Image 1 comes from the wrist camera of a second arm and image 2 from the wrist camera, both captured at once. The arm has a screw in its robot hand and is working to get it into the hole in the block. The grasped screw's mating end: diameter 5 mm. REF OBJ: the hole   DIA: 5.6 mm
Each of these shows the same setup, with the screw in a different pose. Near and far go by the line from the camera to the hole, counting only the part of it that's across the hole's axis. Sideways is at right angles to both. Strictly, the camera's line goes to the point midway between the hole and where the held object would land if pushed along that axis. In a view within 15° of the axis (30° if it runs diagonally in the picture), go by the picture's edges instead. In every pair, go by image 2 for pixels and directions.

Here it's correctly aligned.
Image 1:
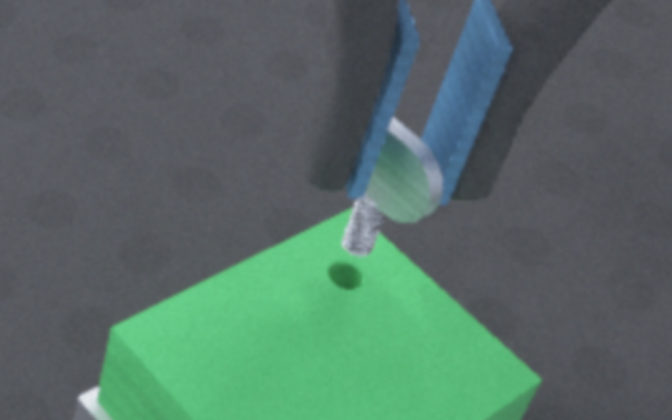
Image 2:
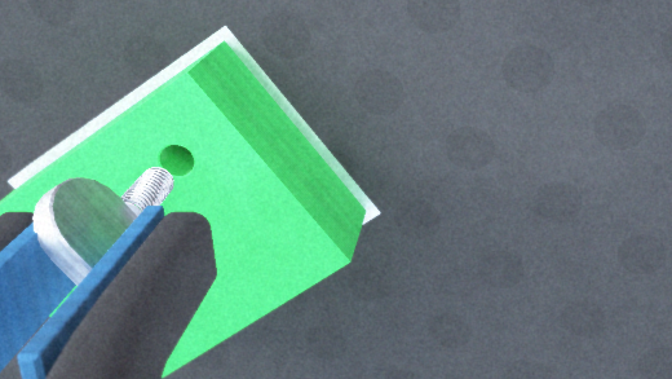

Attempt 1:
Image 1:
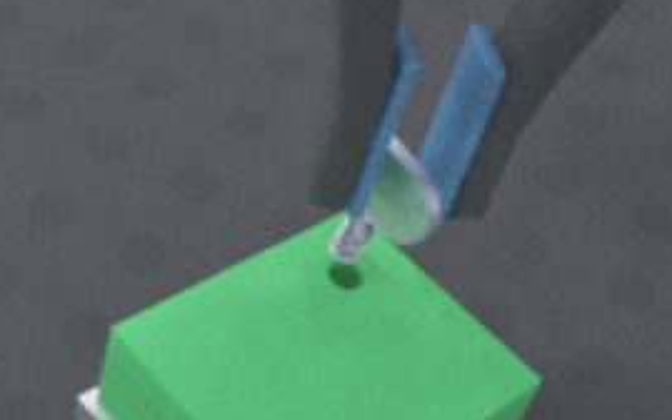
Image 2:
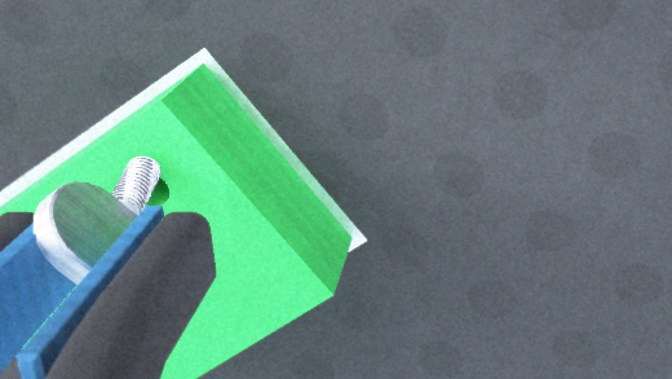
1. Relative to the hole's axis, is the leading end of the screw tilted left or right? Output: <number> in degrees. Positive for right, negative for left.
-10
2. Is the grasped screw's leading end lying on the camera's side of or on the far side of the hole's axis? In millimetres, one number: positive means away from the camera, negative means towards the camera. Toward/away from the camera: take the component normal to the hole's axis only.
-3.3
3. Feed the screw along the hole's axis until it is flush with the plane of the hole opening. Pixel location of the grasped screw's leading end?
[147, 165]

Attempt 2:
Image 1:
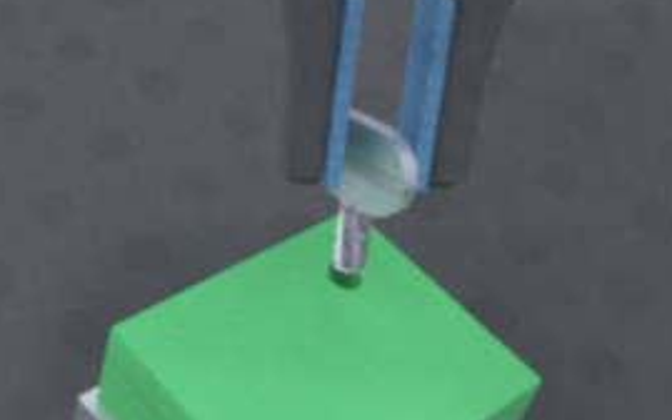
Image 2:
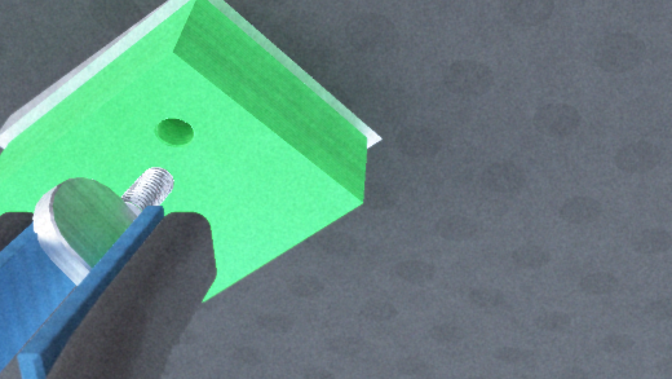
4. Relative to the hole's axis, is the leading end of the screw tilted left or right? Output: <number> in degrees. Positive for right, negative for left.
12
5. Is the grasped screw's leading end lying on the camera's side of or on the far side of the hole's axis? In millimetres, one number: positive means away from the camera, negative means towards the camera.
4.3
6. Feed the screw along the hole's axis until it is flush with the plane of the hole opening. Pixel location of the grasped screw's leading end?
[169, 152]
